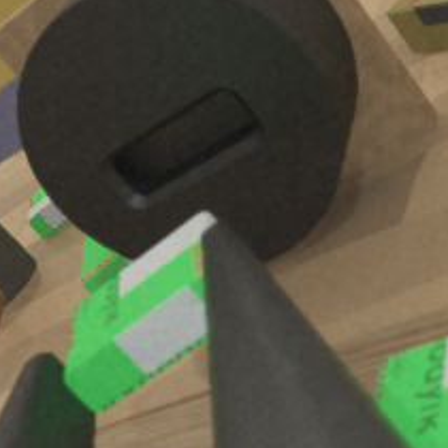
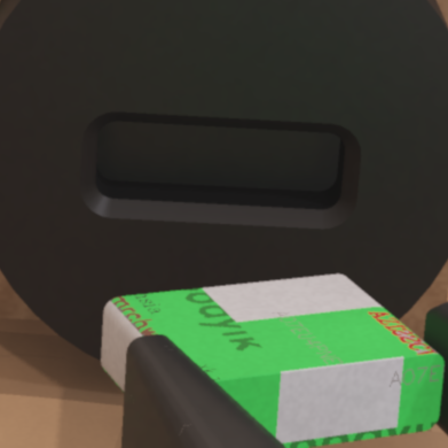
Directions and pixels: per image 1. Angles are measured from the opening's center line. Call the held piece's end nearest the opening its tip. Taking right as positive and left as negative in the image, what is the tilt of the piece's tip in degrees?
-10°
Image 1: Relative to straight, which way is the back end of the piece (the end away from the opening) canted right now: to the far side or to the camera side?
Camera side
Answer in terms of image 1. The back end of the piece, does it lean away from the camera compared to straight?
No
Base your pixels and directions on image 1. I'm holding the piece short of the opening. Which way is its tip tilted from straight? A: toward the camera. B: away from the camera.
B
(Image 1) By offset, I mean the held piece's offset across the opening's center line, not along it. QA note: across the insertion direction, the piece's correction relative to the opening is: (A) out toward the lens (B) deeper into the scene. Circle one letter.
A
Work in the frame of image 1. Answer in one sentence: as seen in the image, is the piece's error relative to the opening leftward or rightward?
Its error is rightward.
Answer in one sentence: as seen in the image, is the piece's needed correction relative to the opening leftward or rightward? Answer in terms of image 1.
Its needed correction is leftward.
